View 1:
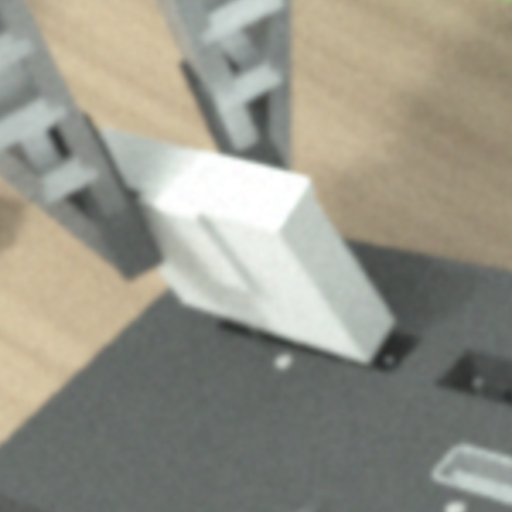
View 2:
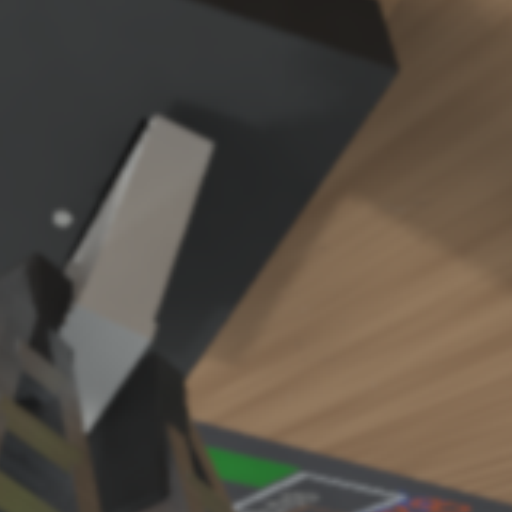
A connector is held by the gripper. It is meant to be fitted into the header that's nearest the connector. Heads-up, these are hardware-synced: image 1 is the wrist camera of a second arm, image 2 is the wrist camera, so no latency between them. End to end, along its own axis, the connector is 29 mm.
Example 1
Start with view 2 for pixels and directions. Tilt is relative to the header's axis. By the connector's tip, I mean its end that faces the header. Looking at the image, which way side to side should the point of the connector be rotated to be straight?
Left
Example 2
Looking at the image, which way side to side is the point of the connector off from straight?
Right
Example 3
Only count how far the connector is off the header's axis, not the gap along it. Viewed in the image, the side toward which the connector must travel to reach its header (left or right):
Left
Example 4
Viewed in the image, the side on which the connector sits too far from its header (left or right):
Right
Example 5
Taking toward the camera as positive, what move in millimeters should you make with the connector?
-3.6 mm
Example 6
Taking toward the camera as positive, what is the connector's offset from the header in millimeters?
3.6 mm
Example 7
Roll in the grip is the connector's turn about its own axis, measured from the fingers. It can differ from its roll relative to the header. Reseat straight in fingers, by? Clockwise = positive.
+30.3°
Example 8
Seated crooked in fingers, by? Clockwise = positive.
-30.3°
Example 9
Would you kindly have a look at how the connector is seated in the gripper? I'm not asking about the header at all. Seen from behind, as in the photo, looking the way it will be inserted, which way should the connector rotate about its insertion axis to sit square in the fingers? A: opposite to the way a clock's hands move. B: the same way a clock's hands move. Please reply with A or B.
B
